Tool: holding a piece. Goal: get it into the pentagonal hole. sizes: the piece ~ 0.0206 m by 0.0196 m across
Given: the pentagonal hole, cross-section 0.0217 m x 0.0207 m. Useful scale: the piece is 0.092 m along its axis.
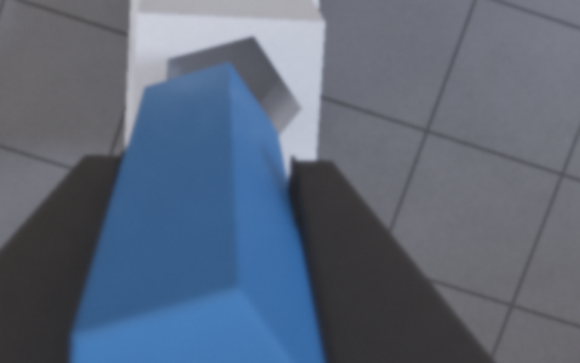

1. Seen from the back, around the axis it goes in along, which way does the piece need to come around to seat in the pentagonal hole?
Clockwise

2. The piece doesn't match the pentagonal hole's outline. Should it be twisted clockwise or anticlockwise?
clockwise

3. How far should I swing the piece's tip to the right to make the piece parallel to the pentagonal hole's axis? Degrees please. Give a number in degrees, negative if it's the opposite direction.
-1
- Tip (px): [204, 130]

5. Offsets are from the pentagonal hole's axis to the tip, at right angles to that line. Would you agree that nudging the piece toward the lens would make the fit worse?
No

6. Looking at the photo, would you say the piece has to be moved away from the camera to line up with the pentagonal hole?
No

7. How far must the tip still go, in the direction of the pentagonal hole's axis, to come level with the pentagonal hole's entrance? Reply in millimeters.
Can't tell exactly when looking along the axis: probably 3 to 23 mm. A look from the side would settle it.

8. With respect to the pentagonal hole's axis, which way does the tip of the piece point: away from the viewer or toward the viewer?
Away

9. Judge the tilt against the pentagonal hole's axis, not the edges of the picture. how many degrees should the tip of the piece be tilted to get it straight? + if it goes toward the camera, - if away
+3°
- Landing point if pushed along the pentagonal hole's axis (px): [203, 118]
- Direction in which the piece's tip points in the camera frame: [-0.01, -0.11, 0.99]
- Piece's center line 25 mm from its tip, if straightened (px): [206, 185]
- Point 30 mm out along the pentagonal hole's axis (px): [233, 166]
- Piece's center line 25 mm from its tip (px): [201, 177]
